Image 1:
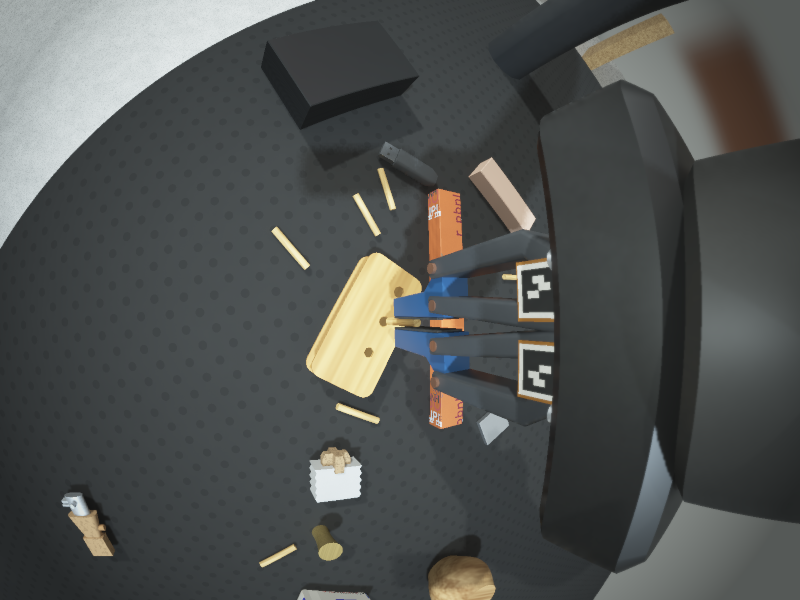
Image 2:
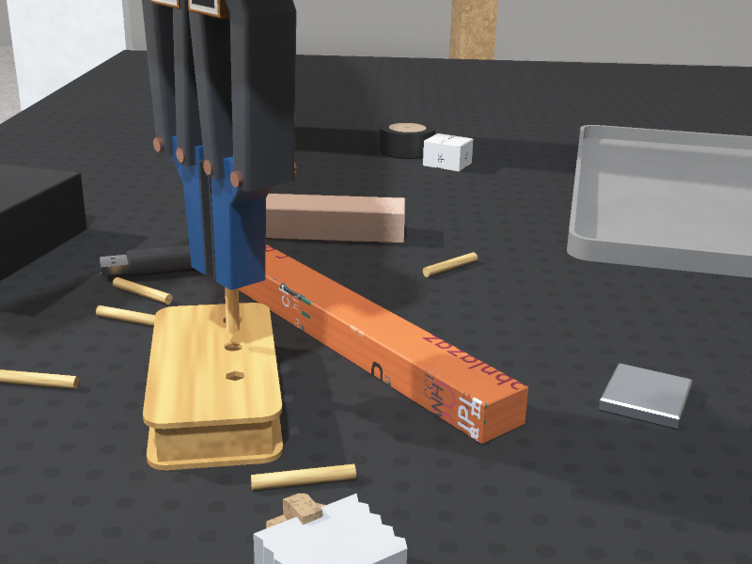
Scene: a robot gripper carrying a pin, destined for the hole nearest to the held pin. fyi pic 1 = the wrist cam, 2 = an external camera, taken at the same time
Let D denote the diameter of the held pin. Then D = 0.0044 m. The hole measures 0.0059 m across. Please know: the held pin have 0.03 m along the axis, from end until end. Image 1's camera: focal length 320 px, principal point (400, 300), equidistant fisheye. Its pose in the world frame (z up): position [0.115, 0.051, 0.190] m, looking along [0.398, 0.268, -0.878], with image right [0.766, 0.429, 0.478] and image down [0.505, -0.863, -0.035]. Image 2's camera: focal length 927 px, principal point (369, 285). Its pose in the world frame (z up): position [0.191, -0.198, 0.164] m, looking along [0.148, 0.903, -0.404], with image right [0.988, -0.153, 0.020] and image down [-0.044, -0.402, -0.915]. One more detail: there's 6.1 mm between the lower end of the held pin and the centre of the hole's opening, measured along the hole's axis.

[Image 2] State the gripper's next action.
Move the pin 1 mm towards the camera. Then slide it straight in.
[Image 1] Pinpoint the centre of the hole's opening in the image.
(384, 321)
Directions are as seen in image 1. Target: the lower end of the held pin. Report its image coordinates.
(389, 321)
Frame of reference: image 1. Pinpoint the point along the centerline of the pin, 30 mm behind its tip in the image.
(416, 322)
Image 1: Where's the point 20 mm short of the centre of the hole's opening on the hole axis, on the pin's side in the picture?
(400, 322)
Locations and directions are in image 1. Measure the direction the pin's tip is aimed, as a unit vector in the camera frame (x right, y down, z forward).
[-0.49, 0.04, 0.87]
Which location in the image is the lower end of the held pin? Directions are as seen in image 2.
(233, 329)
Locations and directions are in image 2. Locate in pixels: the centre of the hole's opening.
(233, 346)
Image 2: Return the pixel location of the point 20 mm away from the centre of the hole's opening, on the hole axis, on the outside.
(231, 292)
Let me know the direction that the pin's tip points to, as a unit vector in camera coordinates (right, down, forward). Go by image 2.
[-0.03, 0.92, 0.40]
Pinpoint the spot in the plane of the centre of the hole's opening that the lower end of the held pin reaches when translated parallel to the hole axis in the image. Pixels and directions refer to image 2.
(233, 345)
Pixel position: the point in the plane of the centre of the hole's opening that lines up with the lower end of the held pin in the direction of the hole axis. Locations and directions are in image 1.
(384, 320)
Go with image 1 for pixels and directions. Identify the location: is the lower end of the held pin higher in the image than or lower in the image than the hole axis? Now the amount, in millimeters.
Higher, 1 mm
